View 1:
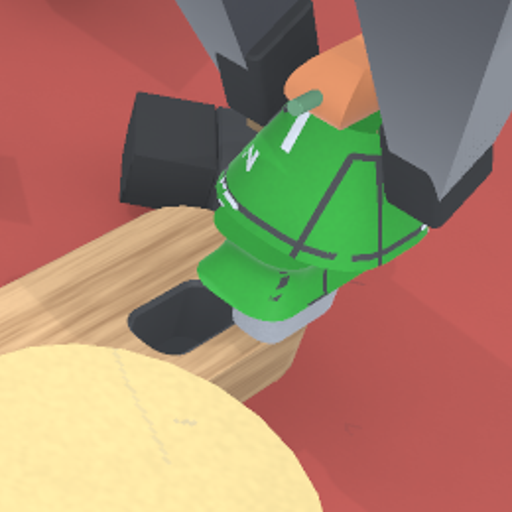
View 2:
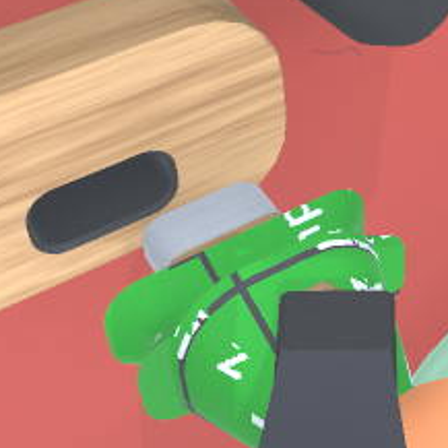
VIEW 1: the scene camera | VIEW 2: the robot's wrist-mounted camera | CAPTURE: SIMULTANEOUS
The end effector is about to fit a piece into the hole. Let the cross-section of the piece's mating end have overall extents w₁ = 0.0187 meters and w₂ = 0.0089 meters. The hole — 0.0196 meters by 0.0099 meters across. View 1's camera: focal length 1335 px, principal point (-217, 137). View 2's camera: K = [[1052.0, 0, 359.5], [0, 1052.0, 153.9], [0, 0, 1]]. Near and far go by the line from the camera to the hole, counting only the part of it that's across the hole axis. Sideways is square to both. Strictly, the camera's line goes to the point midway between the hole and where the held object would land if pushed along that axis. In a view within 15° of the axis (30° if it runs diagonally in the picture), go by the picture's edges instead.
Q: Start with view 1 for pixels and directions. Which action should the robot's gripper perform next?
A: Shift the piece 13.5 mm left and 7.0 mm towards the camera. Then guide it straight in.
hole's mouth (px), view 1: (185, 316)
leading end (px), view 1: (280, 312)
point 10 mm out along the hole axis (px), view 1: (200, 270)
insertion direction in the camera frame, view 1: [-0.06, 0.81, 0.59]
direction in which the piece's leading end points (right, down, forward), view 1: [-0.06, 0.81, 0.59]
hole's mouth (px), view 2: (105, 202)
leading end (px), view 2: (201, 220)
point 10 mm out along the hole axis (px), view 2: (135, 248)
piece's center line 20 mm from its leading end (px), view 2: (269, 311)
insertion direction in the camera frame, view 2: [-0.54, -0.56, 0.63]
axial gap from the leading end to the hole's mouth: 1.7 mm
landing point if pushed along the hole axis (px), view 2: (196, 213)
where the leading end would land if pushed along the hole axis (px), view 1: (277, 319)
